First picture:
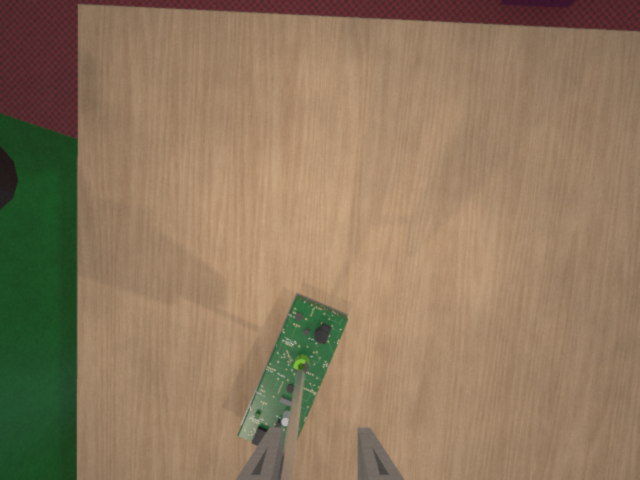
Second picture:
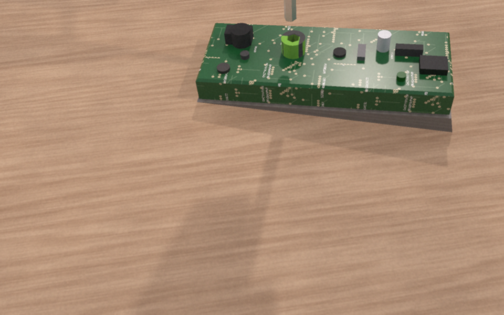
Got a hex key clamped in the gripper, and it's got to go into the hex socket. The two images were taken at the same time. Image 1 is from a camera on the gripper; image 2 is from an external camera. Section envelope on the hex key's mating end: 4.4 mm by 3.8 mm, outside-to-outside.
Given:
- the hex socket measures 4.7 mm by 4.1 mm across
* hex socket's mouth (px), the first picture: (301, 366)
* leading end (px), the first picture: (300, 373)
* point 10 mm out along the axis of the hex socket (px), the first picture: (299, 375)
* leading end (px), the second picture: (290, 18)
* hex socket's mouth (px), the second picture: (293, 37)
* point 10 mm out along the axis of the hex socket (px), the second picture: (292, 15)
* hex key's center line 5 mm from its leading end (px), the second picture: (290, 6)
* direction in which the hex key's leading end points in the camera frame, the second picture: [0.08, 0.64, 0.77]
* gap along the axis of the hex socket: 0.84 cm
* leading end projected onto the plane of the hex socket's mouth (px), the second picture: (291, 37)
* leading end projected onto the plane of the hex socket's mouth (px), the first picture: (301, 365)
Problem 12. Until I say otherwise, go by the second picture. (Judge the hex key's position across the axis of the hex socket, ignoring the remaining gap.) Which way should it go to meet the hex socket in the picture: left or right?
Right
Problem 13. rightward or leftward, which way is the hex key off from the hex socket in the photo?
leftward
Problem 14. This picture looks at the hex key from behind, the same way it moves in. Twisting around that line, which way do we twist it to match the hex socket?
Clockwise.
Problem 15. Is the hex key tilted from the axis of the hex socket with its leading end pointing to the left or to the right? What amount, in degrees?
0°
